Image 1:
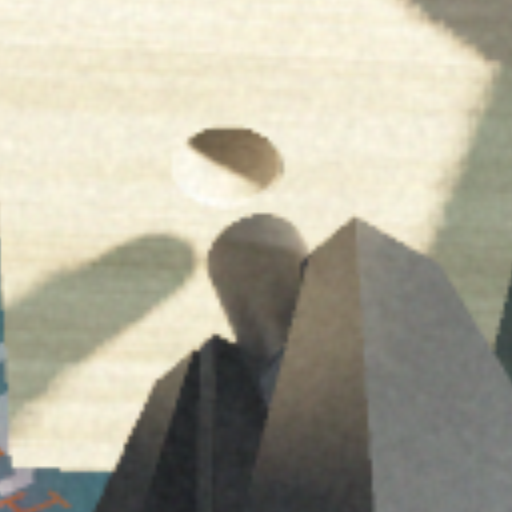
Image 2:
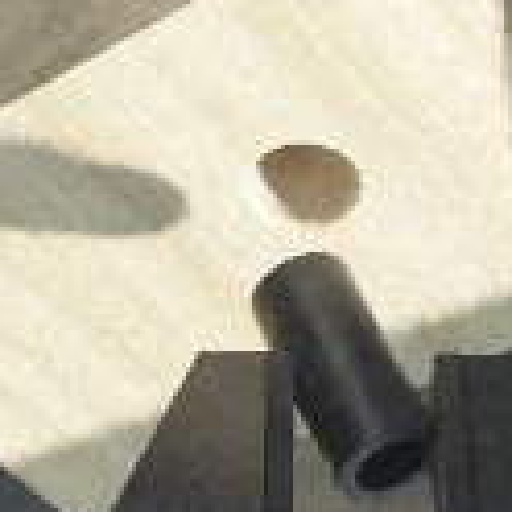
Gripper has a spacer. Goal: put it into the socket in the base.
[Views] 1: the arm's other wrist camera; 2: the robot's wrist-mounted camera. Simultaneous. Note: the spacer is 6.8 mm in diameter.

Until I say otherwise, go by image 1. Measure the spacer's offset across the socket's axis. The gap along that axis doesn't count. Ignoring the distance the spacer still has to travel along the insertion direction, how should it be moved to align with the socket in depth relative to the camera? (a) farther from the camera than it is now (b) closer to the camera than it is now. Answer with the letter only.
b
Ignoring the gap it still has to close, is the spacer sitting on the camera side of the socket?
No
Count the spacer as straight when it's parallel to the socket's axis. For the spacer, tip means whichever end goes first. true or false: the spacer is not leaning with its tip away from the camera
false
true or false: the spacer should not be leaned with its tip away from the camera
true
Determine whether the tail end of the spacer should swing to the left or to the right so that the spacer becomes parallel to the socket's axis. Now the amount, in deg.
14° left
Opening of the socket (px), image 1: (227, 167)
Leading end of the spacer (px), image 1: (256, 259)
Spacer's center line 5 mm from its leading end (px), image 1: (275, 298)
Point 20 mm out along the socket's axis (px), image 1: (224, 401)
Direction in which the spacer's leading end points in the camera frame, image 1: [-0.22, -0.51, 0.83]
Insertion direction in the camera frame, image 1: [0.01, -0.74, 0.67]
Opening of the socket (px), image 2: (302, 186)
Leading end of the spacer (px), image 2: (300, 291)
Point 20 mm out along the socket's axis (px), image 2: (300, 426)
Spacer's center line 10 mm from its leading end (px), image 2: (360, 407)
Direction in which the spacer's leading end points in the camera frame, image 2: [-0.35, -0.71, 0.61]
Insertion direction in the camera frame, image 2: [0.01, -0.74, 0.67]
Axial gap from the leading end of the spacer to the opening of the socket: 0.0069 m
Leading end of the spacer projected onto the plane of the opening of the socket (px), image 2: (301, 215)
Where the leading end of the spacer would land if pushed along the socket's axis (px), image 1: (256, 184)
